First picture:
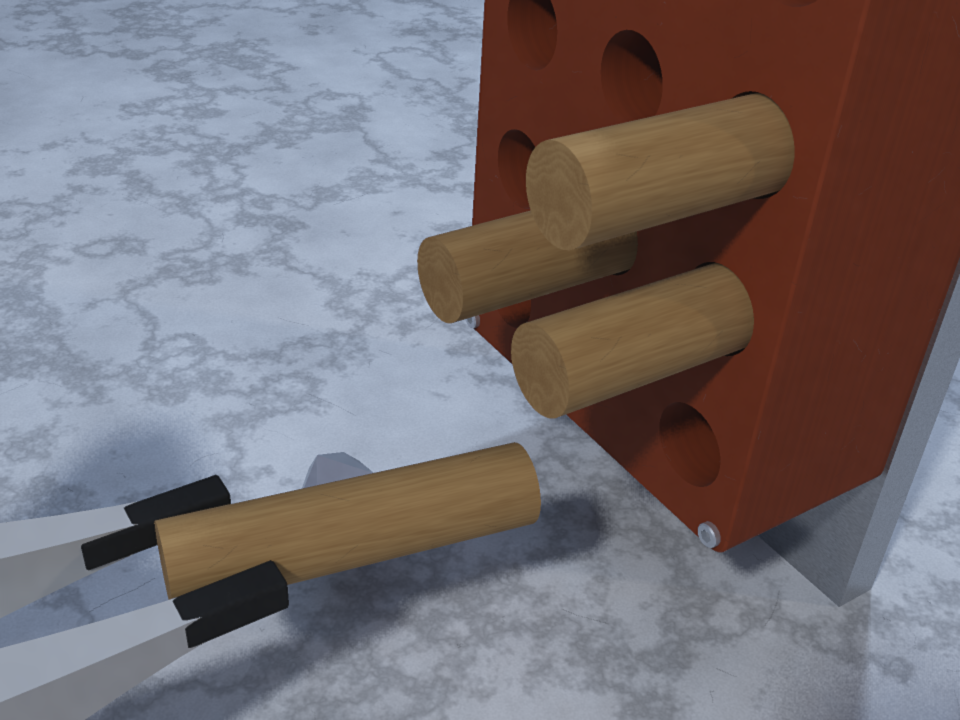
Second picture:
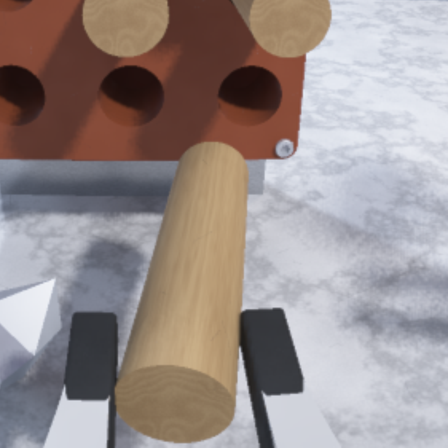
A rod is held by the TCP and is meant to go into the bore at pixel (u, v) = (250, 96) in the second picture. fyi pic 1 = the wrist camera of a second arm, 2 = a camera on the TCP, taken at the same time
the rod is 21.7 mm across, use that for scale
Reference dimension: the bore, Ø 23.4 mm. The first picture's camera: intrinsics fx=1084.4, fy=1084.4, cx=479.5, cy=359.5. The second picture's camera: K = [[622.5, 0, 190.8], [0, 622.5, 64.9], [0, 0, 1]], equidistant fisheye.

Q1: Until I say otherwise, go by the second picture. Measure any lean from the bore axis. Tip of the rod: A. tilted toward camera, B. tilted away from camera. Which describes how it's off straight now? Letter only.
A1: B
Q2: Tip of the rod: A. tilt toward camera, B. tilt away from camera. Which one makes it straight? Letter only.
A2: A
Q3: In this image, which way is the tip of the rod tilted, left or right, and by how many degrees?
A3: Right, 9 degrees
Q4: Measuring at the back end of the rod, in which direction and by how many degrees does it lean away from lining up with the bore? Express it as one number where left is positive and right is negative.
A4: +9°
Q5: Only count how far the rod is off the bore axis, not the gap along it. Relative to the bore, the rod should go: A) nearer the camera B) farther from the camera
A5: A
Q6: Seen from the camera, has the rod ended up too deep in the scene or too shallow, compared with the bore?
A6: Too deep
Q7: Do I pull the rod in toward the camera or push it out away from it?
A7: Pull it in toward the camera, 3 mm.
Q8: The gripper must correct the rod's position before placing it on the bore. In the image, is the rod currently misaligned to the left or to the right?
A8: To the left
